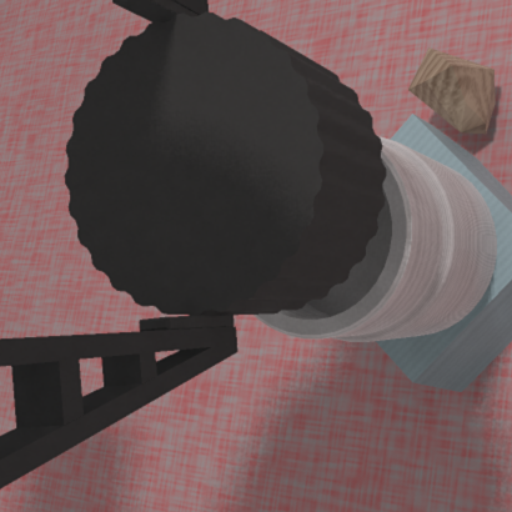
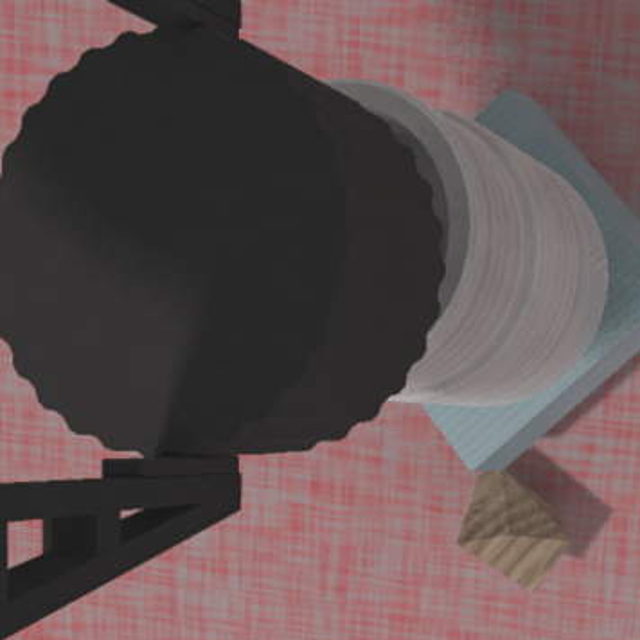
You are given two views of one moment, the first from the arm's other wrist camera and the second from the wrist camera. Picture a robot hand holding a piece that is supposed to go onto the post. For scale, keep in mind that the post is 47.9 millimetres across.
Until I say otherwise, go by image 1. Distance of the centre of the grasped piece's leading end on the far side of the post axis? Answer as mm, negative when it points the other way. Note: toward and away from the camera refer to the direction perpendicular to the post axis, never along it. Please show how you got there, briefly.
Image 1: leading end at [267, 184], post at [309, 230]
Image 2: leading end at [277, 269], post at [333, 231]
Let g be the gap along the axis, d the offset away from image 1's camera, and s the offset downward in image 1
s ≈ -7.6 mm
In image 1 it looks 9.5 mm out along the axis: 0.5 g + 0.86 d + 0.04 s = 9.5
In image 2 it looks 5.8 mm out along the axis: 0.54 g - 0.84 d + 0.01 s = 5.8
Solving: g = 15.0 mm, d = 2.7 mm
Final answer: 2.7
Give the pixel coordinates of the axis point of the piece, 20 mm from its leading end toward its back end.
[203, 168]
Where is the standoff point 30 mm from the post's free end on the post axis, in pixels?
[225, 216]
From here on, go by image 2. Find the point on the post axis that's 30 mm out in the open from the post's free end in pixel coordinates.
[206, 190]
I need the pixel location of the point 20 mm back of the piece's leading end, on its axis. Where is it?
[181, 247]
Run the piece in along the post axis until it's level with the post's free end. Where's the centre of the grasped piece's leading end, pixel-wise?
[334, 283]
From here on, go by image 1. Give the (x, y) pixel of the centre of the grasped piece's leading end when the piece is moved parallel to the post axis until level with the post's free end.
[305, 194]
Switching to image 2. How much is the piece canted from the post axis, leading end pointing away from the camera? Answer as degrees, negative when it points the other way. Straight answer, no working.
0
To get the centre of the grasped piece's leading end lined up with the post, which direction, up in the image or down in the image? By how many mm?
up, 7.7 mm
